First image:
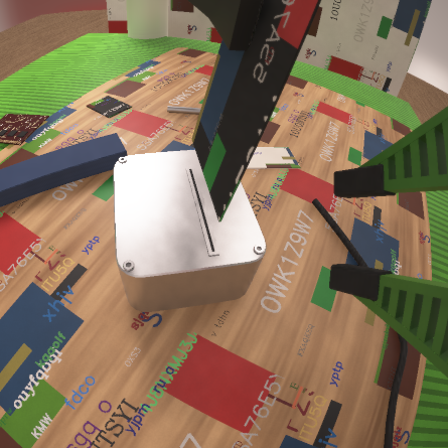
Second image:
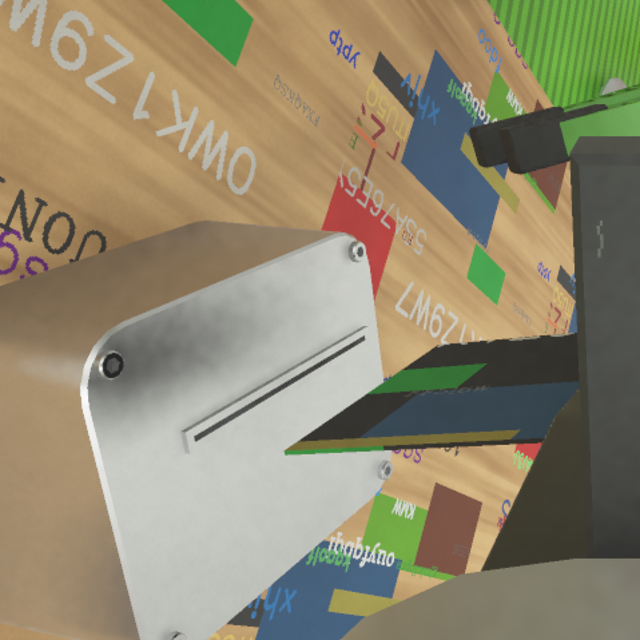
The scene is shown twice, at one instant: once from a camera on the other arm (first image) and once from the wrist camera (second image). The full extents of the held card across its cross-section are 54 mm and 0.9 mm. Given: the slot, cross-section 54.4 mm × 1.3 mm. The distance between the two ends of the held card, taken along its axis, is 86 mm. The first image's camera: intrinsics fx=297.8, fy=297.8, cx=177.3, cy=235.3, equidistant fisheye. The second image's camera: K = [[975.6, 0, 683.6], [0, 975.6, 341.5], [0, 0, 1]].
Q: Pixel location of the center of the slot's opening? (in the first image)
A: (200, 205)
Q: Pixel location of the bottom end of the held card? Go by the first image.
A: (204, 174)
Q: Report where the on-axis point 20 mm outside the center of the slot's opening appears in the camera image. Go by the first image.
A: (204, 173)
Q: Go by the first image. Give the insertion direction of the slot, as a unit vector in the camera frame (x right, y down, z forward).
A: [-0.02, 0.60, 0.80]
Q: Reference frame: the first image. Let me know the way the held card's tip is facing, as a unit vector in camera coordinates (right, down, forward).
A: [-0.21, 0.61, 0.76]
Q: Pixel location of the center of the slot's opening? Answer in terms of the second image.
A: (289, 382)
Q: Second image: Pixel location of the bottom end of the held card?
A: (370, 393)
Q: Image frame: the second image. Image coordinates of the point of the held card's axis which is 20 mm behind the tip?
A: (454, 387)
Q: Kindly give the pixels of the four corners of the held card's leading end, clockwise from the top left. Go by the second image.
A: (287, 447), (434, 347), (435, 350), (289, 451)
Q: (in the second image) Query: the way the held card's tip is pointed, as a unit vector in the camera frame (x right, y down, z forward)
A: [-0.94, 0.08, 0.34]
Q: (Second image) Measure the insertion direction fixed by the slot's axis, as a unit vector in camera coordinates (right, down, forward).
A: [-0.96, -0.11, 0.27]
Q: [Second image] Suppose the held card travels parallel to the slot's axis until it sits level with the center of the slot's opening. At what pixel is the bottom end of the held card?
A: (289, 382)
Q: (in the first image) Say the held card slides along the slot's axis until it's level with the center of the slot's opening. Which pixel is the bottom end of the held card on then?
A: (200, 205)
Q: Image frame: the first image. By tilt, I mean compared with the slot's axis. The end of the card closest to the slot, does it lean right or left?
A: It leans left.
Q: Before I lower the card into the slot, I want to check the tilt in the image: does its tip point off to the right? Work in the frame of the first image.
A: No
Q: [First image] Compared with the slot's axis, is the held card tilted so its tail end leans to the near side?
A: no
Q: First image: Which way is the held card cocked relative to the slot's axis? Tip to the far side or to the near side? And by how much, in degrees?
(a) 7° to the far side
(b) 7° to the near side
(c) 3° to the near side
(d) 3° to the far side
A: c
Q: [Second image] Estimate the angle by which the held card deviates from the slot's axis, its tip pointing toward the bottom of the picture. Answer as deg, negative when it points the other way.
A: 10
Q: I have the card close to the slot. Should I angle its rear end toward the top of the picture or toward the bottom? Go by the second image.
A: Bottom
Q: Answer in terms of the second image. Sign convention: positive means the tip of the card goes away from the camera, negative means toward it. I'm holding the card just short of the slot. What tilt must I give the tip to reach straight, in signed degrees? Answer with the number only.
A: -5
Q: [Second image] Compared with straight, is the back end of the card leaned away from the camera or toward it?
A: Toward the camera
